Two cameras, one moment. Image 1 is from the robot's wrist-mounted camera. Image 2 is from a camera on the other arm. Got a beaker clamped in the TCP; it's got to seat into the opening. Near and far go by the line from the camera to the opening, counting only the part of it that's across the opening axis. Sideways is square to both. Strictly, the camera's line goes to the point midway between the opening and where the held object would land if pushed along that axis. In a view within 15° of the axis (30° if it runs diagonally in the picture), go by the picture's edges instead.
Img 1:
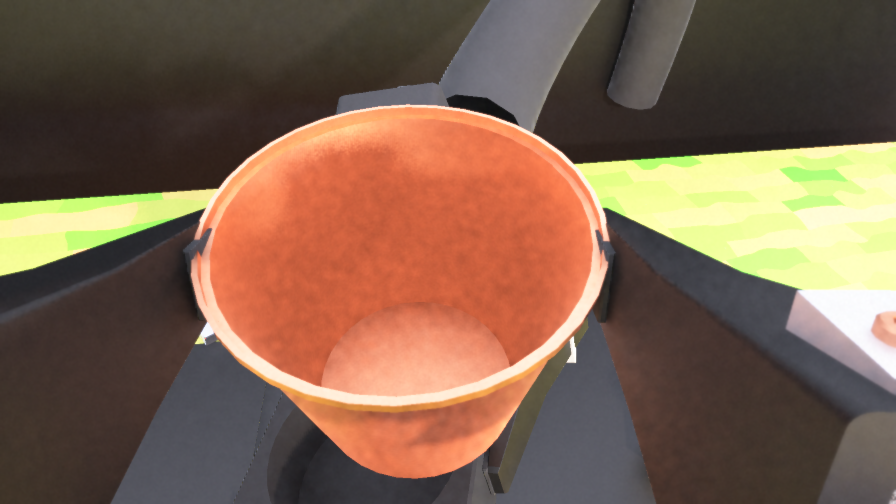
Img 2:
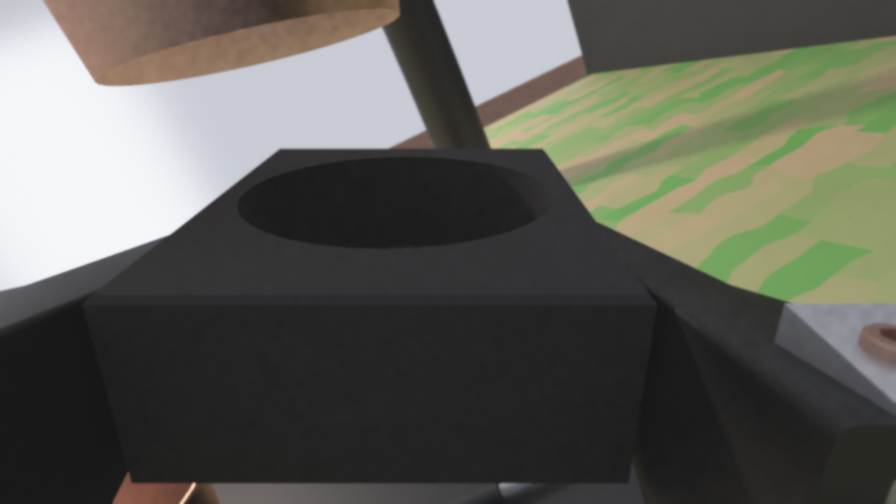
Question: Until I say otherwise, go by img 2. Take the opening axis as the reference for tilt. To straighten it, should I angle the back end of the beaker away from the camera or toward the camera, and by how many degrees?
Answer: Toward the camera, 8 degrees

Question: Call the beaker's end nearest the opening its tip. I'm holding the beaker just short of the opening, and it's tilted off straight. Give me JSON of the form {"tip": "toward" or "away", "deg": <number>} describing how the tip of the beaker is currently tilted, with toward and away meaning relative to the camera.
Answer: {"tip": "toward", "deg": 8}

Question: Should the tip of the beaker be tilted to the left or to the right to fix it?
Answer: The tip should be tilted to the left.

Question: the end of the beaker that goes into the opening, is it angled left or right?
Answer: right
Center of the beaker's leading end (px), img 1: [417, 379]
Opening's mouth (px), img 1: [363, 442]
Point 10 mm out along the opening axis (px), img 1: [352, 423]
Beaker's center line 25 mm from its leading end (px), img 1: [412, 324]
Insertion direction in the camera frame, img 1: [0.23, 0.74, 0.63]
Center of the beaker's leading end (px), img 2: [257, 50]
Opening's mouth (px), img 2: [398, 191]
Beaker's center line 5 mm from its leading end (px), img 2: [247, 20]
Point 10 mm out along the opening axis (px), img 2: [396, 141]
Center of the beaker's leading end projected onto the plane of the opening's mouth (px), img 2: [274, 196]
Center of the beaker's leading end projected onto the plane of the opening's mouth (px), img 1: [440, 434]

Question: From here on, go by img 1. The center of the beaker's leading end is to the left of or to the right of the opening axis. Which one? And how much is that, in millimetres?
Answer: 21 mm right

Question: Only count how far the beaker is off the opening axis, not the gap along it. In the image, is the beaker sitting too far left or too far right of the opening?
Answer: Right

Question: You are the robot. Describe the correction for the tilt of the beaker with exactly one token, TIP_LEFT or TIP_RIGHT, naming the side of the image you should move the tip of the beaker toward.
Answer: TIP_RIGHT

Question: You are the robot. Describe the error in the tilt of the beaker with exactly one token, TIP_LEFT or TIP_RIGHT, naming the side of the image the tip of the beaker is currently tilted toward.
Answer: TIP_LEFT
